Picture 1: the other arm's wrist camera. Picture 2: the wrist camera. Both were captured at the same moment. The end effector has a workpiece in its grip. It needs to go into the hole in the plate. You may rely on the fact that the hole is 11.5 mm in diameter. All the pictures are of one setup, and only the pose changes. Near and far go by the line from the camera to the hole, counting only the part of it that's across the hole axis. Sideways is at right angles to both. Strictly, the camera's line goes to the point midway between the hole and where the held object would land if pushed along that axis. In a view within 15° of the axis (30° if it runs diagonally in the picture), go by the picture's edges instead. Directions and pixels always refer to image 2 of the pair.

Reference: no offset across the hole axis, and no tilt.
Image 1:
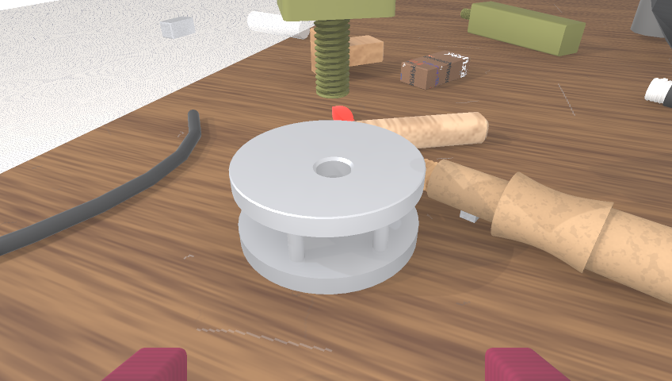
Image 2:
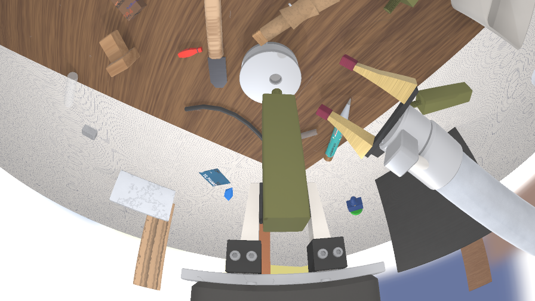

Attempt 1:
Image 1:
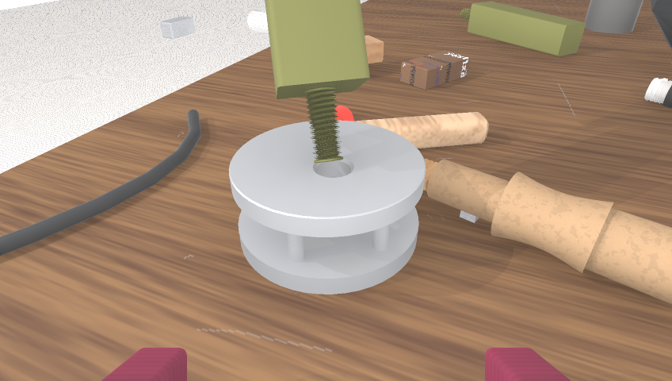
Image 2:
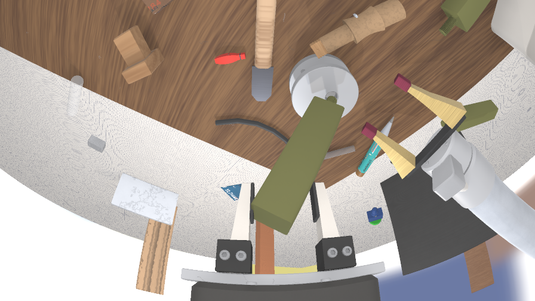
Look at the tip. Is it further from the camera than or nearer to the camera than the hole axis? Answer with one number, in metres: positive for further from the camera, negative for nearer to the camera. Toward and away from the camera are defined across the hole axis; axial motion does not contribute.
0.001
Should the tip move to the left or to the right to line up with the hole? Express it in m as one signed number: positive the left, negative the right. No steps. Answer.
-0.001
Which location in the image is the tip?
[332, 100]
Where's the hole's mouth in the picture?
[331, 97]
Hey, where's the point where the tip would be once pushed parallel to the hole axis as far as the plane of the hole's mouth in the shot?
[331, 98]
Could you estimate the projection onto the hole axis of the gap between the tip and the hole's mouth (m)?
0.002 m

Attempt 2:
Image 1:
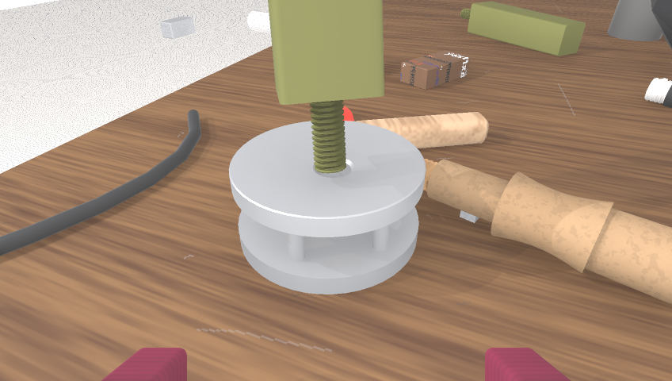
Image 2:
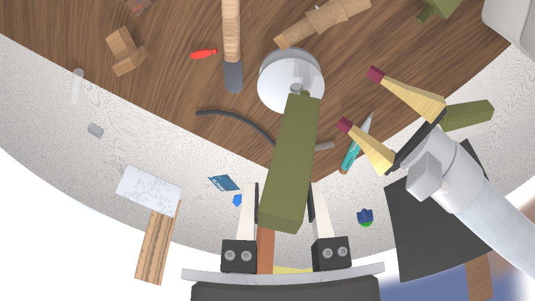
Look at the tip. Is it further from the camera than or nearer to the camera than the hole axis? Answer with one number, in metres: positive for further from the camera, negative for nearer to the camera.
0.004
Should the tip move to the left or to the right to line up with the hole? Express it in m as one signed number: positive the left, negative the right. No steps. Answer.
0.007
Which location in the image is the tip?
[305, 94]
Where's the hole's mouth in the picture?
[296, 88]
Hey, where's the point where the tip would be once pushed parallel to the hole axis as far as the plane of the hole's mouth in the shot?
[304, 91]
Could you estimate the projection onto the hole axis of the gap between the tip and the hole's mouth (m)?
0.004 m
